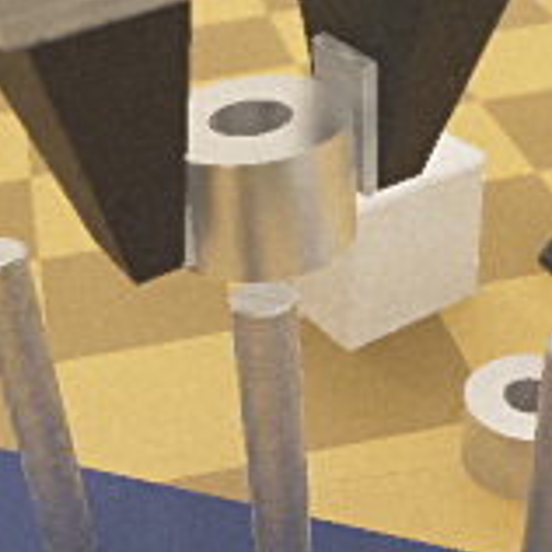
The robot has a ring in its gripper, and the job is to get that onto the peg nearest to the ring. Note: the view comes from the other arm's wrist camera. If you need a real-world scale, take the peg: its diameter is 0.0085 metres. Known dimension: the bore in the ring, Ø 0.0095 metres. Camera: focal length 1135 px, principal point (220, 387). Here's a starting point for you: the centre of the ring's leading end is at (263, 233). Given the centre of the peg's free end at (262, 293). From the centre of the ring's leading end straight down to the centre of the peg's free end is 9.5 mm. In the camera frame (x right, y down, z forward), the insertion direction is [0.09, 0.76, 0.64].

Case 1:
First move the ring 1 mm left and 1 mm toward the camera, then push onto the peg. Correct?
Not yet. That move goes the wrong way. Swing the ring's back end 2.1° toward the camera, pivoting on its lower end. Move the ring 1 mm left and 1 mm away from the camera. Then guide it straight on.
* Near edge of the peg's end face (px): (263, 311)
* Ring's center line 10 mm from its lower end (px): (254, 156)
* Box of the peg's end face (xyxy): [232, 276, 292, 311]
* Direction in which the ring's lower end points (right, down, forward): [0.12, 0.78, 0.61]
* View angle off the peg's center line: 54.8°
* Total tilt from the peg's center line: 2.6°
